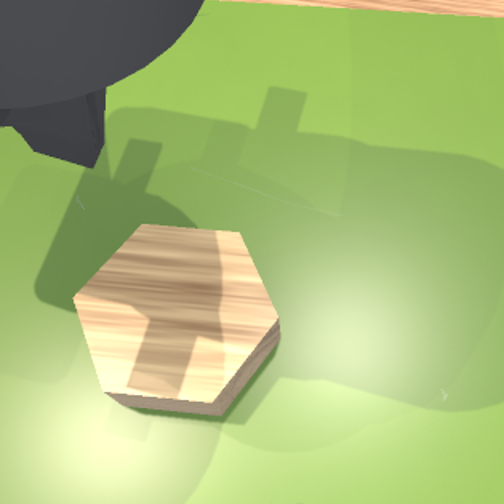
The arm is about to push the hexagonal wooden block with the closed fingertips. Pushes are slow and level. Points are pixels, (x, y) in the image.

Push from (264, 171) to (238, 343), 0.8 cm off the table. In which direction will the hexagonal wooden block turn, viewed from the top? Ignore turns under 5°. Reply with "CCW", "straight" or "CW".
CW
